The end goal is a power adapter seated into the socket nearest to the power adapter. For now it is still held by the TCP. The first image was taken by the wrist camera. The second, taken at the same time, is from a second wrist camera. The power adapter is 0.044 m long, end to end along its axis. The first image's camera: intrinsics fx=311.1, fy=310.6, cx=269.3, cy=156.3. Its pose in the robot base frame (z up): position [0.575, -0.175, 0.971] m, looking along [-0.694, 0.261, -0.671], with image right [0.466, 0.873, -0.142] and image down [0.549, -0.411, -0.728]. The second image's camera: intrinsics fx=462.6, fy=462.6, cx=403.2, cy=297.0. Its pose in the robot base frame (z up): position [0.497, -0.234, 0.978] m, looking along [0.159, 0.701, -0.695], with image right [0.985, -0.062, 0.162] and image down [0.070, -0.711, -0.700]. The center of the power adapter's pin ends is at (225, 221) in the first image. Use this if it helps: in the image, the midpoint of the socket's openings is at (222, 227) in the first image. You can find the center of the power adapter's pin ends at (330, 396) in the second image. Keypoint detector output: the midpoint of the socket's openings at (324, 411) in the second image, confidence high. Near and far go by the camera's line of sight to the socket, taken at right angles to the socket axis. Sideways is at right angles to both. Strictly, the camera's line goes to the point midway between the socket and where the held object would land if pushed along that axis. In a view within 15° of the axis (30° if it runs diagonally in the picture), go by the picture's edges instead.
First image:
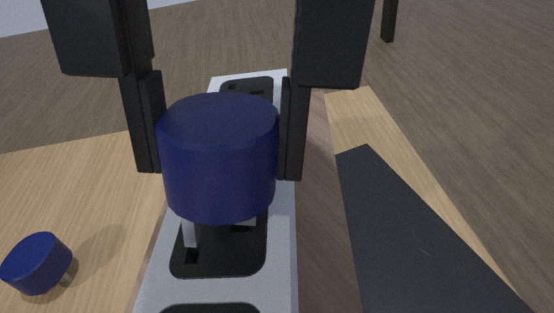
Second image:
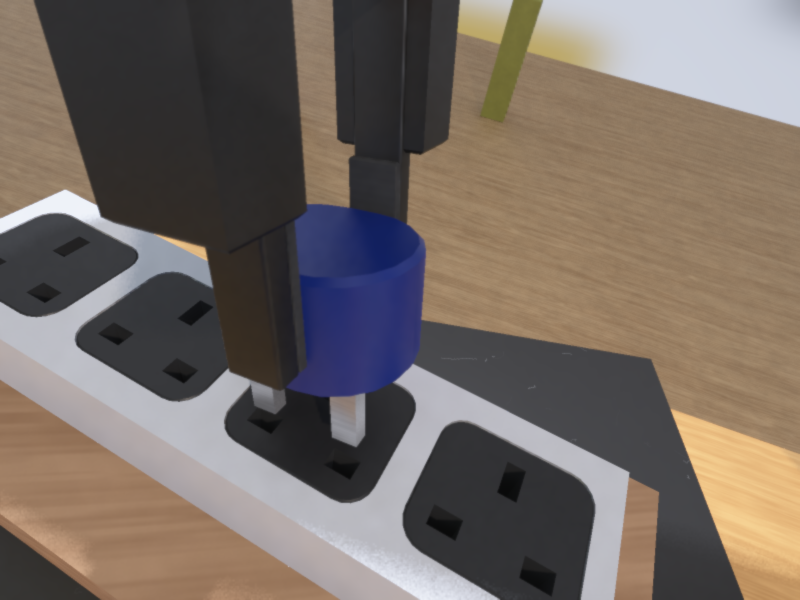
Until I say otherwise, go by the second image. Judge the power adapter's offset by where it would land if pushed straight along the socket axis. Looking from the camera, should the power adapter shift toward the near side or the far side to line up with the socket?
Near side
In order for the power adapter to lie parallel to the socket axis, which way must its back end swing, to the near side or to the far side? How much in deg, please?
Near side, 15 degrees
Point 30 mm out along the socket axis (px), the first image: (199, 174)
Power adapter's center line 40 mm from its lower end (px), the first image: (221, 124)
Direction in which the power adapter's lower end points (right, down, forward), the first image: [-0.04, 0.86, 0.51]
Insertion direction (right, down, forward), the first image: [0.14, 0.73, 0.67]
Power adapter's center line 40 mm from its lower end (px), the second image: (322, 251)
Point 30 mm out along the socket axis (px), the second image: (331, 335)
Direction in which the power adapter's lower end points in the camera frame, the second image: [-0.04, 0.86, 0.51]
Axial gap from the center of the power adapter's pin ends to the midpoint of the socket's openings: 4 mm
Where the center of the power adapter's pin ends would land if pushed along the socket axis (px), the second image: (329, 404)
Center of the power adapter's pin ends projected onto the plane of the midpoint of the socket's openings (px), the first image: (227, 227)
